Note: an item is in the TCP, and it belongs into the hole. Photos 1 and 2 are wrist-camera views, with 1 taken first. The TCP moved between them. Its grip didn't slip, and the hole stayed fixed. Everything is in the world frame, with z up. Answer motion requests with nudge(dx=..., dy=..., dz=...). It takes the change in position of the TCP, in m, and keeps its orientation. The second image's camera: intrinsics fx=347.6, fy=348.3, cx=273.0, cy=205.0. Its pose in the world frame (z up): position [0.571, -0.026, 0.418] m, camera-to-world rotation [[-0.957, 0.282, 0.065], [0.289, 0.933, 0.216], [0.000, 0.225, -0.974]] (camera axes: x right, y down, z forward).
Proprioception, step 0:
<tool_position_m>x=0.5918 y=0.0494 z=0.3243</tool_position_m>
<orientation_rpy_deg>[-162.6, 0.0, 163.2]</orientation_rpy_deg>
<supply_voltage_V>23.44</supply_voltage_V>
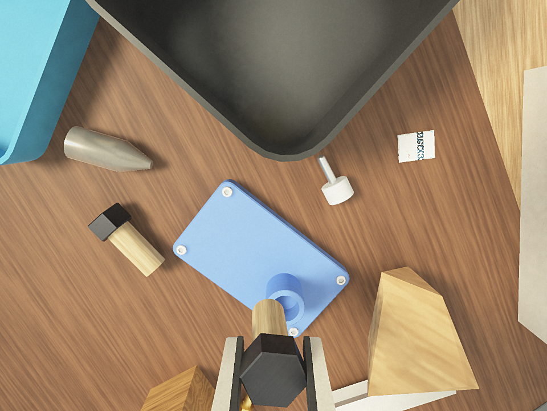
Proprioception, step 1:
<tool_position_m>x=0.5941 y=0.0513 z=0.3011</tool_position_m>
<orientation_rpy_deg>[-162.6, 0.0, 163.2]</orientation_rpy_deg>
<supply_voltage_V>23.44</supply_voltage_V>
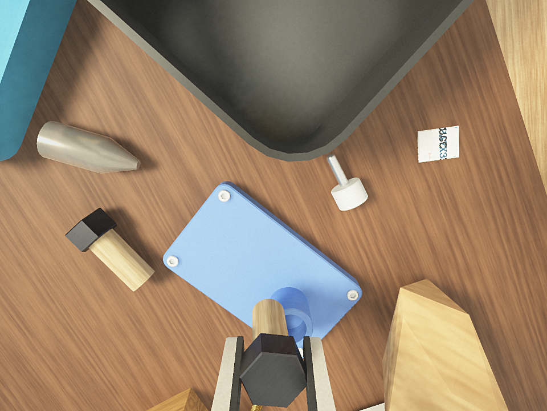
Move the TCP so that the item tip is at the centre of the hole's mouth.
nudge(dx=-0.0066, dy=0.0137, dz=-0.0049)
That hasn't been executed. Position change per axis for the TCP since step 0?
x=0.0023 y=0.0019 z=-0.0232
